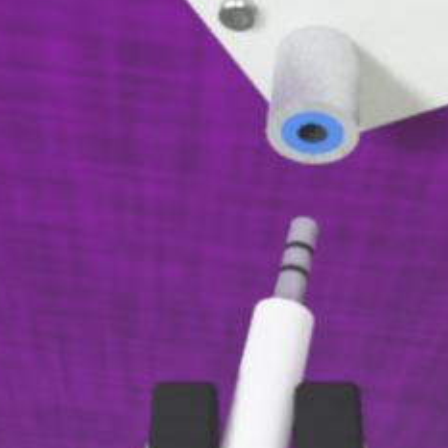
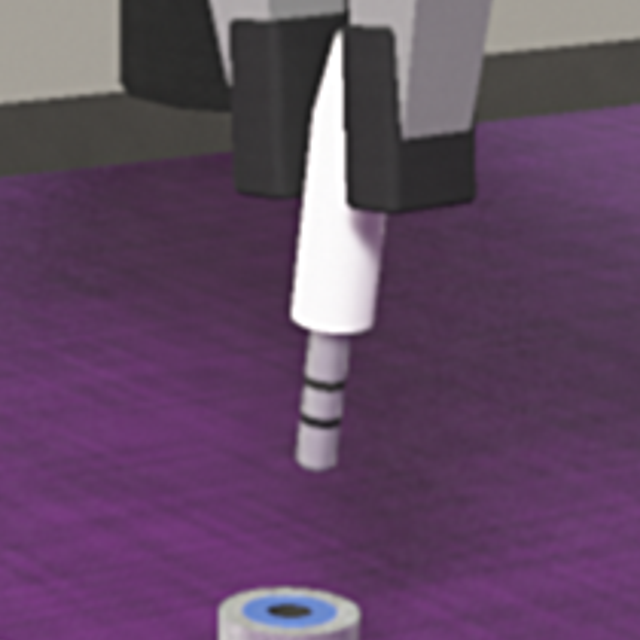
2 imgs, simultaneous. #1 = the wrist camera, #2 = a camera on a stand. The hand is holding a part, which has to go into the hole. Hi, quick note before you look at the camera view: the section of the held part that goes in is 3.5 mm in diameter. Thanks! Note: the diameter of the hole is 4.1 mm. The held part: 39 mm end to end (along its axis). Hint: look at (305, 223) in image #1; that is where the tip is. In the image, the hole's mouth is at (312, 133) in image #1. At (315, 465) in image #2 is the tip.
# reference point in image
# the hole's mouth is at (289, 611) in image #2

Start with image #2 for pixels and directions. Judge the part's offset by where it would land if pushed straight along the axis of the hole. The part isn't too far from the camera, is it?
Yes, it is.
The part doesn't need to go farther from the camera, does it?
No, it doesn't.
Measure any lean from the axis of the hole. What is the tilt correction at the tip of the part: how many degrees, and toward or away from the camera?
6° toward the camera
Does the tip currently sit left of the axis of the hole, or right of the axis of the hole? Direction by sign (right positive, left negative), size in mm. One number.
2.0
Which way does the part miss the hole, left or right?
right
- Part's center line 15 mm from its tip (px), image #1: (282, 323)
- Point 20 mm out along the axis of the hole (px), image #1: (303, 255)
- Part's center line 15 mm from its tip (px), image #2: (333, 307)
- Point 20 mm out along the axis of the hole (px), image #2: (295, 397)
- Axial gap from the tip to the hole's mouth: 13.3 mm
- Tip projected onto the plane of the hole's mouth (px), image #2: (311, 606)
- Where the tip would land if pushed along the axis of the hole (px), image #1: (311, 145)
